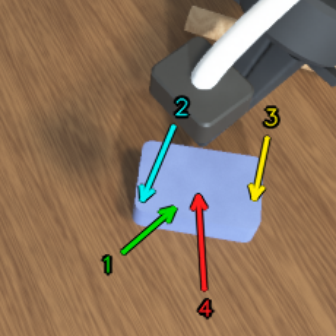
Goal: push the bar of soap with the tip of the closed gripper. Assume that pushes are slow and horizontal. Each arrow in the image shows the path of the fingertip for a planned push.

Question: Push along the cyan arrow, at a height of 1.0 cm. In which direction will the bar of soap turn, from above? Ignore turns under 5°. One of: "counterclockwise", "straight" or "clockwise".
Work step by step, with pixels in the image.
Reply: The push goes from (173, 126) to (142, 199).
In the image, it goes mostly down.
The center of mass is at (197, 191).
The push's line passes left of the center of mass.
Pushing down, left of the center of mass, turns it counterclockwise.
Answer: counterclockwise
